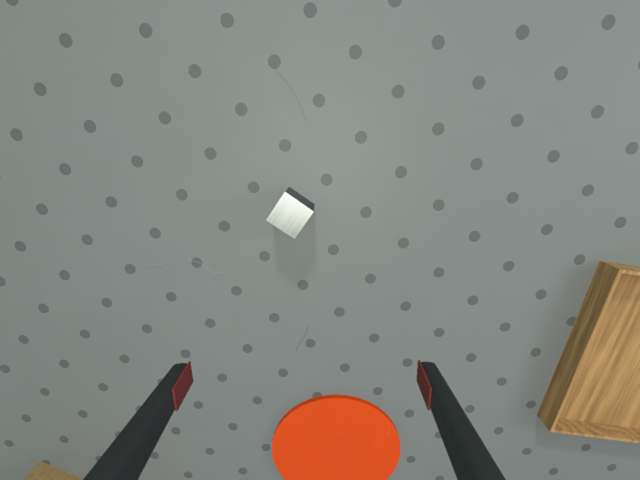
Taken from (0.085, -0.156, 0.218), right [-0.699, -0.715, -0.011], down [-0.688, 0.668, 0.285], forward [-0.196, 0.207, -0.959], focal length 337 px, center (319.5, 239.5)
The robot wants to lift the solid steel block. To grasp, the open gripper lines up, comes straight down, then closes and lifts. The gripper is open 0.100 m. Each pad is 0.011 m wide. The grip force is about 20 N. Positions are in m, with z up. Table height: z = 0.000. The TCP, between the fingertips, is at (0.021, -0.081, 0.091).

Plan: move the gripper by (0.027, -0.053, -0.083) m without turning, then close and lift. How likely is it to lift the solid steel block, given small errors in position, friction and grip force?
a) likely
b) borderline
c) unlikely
a

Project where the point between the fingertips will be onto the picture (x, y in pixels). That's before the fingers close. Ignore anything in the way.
(340, 210)

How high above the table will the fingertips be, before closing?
0.008 m

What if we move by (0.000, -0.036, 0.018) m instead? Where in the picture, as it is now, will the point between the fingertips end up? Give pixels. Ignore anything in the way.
(370, 345)

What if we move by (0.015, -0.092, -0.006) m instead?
(441, 202)

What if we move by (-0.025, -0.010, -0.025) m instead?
(354, 357)

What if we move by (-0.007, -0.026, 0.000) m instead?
(357, 345)
